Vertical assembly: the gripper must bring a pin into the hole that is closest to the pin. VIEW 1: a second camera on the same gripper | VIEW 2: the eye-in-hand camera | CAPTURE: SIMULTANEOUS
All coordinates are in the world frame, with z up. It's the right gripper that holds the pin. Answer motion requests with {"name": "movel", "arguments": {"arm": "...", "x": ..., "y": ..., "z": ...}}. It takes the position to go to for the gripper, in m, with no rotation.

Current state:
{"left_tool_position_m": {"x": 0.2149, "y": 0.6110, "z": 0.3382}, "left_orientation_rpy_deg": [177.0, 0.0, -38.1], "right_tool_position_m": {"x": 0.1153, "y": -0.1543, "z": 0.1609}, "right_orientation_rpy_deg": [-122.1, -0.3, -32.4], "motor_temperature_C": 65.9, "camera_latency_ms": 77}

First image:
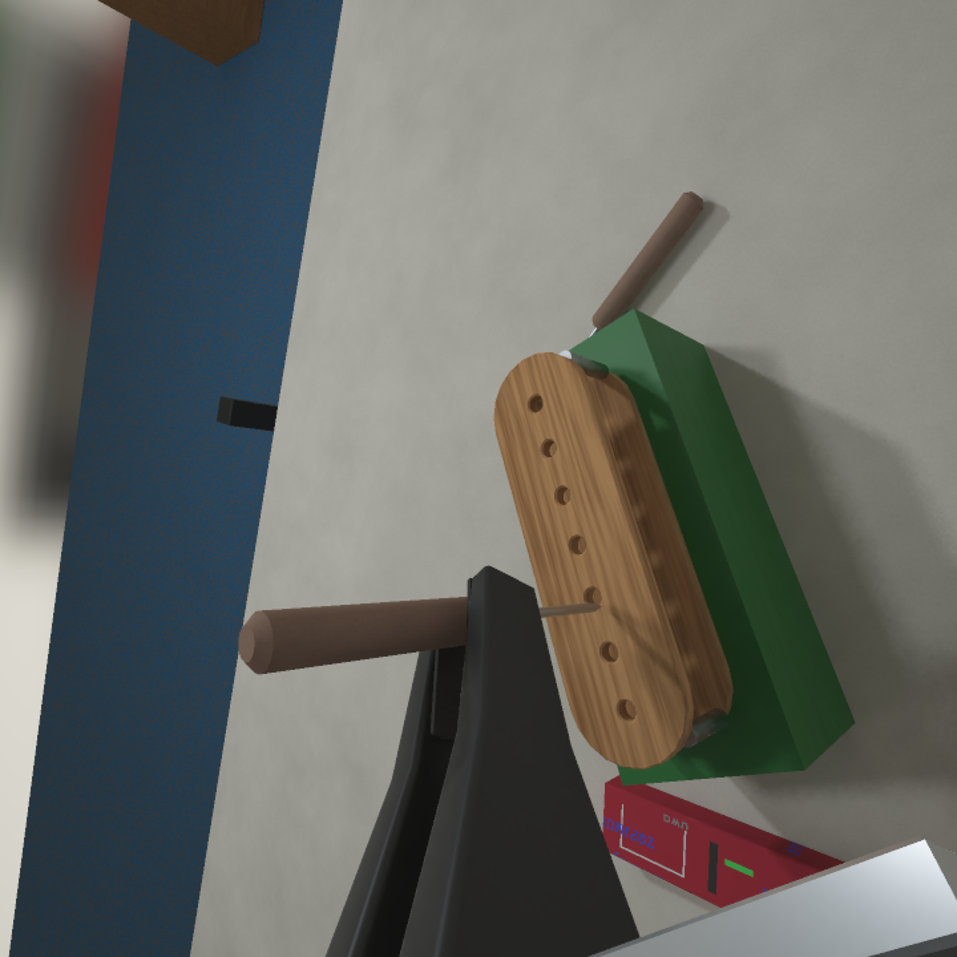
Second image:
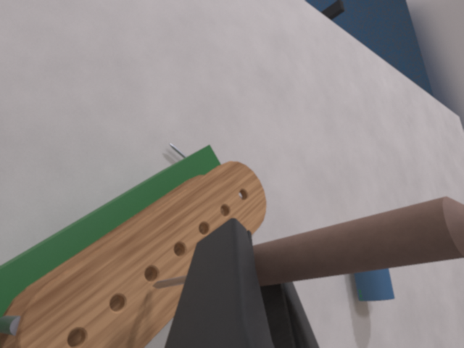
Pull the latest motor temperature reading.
65.9 C
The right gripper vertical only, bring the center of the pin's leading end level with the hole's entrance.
{"name": "movel", "arguments": {"arm": "right", "x": 0.1153, "y": -0.1543, "z": 0.1591}}
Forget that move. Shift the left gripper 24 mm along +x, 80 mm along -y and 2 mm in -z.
{"name": "movel", "arguments": {"arm": "left", "x": 0.2389, "y": 0.5310, "z": 0.3362}}
